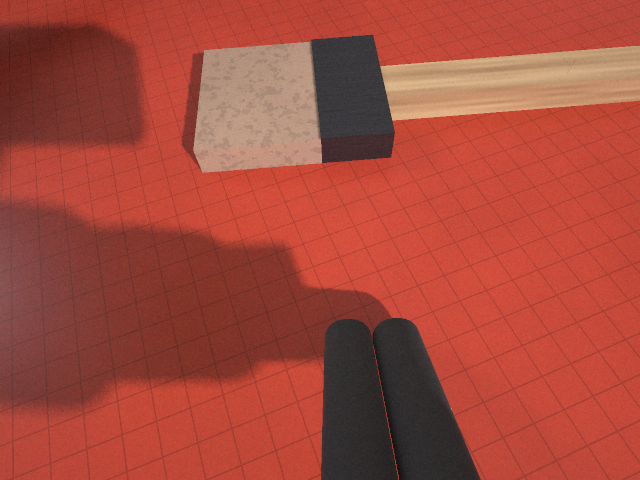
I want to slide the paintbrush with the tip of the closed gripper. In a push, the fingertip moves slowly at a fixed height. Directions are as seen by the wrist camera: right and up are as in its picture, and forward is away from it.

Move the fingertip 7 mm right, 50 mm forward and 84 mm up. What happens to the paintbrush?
It slides along with almost no turn.

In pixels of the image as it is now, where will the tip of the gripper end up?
(373, 95)

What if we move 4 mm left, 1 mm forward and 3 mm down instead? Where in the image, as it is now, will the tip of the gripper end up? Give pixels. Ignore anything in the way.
(355, 344)
